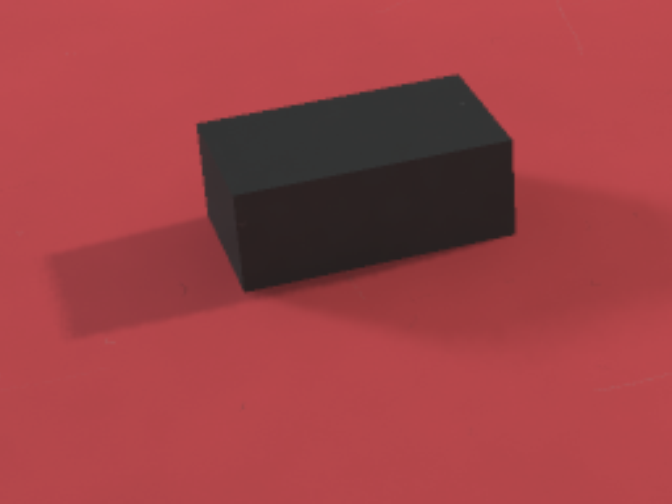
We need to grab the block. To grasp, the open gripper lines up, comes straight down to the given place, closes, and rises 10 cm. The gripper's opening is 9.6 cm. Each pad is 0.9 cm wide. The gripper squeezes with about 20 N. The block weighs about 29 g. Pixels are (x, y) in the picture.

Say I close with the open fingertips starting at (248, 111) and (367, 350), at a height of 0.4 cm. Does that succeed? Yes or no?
Yes
